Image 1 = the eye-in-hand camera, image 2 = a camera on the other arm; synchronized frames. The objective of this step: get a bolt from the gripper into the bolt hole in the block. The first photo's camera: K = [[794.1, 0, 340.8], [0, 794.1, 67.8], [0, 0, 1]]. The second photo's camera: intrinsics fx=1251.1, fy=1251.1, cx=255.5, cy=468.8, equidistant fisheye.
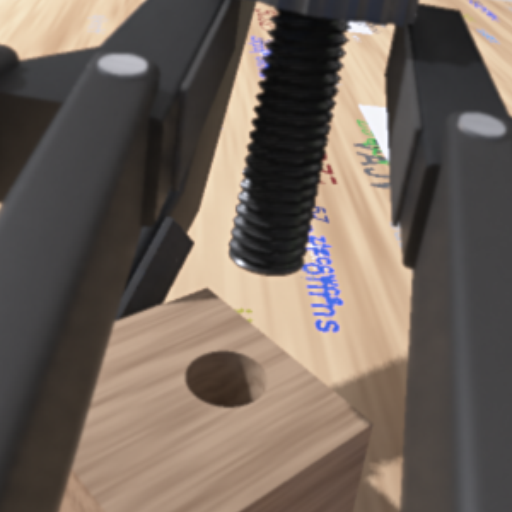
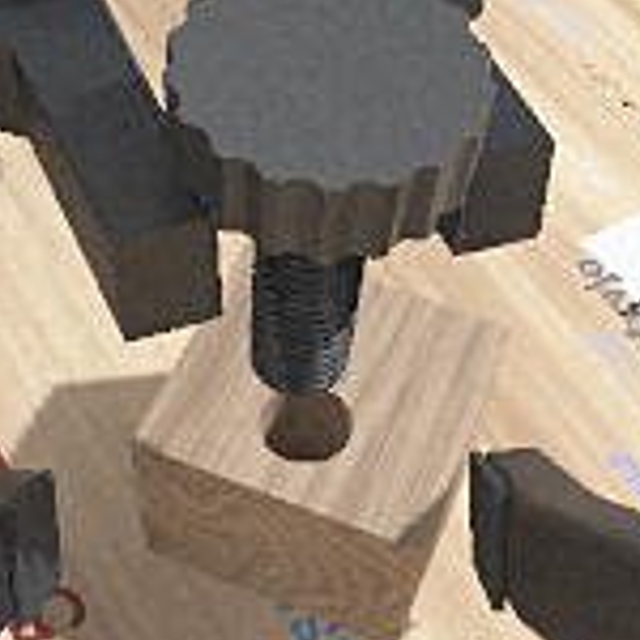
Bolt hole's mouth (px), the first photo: (226, 377)
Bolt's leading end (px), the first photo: (265, 259)
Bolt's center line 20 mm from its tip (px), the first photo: (289, 134)
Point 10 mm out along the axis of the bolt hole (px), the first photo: (235, 323)
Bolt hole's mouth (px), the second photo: (305, 423)
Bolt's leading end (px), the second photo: (298, 356)
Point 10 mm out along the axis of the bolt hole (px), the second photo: (308, 379)
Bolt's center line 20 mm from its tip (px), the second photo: (309, 259)
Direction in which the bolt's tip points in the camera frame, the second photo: [-0.03, 0.43, 0.90]
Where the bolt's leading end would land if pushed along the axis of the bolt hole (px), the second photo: (293, 446)
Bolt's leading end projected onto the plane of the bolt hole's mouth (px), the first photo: (247, 368)
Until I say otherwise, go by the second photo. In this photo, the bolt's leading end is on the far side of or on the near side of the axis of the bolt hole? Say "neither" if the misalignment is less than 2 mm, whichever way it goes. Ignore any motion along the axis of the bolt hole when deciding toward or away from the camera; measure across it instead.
Near side
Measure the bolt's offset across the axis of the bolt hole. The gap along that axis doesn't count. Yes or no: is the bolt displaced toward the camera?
Yes
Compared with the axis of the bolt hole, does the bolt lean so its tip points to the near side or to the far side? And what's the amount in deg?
6 deg to the far side
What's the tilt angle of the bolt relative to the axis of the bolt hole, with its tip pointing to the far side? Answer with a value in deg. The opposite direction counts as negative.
+6
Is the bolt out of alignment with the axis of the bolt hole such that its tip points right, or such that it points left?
Left
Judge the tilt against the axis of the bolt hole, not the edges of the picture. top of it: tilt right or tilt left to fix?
left
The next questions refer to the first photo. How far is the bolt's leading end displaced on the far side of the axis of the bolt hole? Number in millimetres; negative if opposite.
+2.9
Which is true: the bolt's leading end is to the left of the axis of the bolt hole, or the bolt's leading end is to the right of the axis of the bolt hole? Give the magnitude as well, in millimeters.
2.9 mm right
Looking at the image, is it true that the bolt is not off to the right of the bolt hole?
No
